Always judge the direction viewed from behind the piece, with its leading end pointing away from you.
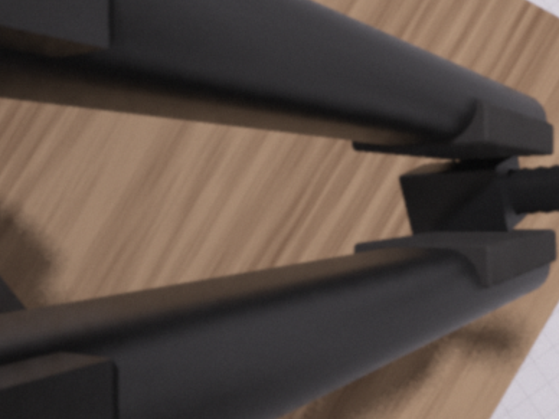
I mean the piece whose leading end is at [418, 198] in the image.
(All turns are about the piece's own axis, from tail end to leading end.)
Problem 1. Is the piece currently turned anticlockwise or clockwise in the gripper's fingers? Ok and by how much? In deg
anticlockwise, 16.9°

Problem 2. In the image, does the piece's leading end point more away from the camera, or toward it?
away
